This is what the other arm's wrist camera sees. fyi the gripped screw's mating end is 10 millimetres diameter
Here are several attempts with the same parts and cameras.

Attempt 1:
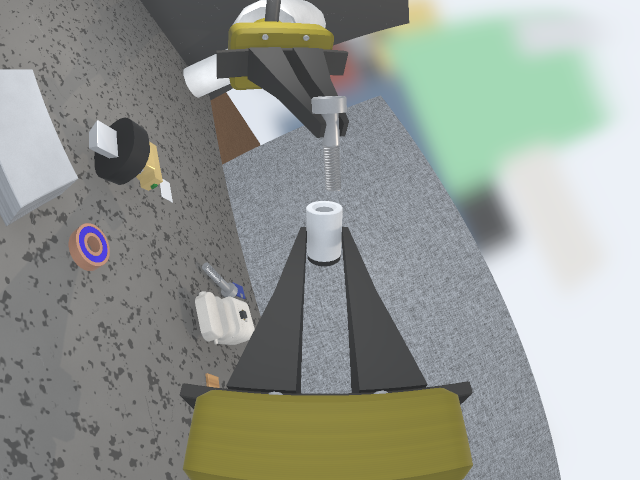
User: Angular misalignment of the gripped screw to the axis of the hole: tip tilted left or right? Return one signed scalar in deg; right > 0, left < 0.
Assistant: +3.2
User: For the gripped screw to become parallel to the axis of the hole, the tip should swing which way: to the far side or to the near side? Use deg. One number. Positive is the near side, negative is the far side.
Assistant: +0.9

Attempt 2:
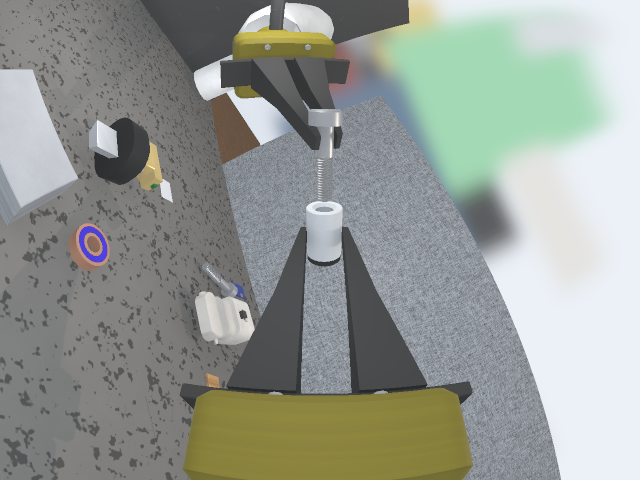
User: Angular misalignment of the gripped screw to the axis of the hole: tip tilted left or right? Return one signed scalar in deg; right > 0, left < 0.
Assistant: -0.4
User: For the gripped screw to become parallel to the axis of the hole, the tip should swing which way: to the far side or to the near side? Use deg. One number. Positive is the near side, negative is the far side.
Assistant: 0.0

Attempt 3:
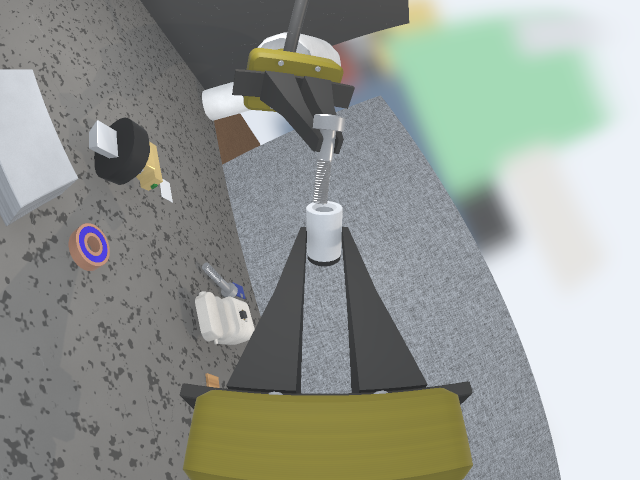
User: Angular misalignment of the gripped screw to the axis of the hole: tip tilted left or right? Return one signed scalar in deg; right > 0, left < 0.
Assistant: -6.4
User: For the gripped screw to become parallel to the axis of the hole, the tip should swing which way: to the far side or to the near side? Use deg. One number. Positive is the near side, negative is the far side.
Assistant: -9.1

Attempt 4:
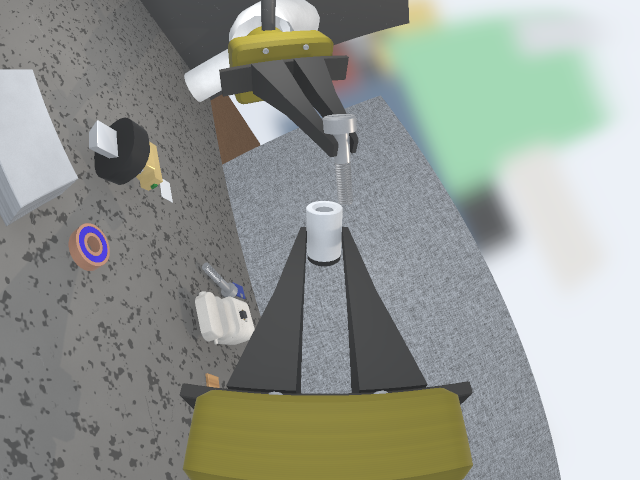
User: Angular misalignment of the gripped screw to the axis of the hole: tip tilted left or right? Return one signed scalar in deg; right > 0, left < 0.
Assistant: +5.2
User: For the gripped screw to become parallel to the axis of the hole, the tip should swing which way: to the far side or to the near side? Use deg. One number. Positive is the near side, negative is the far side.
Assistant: +3.6
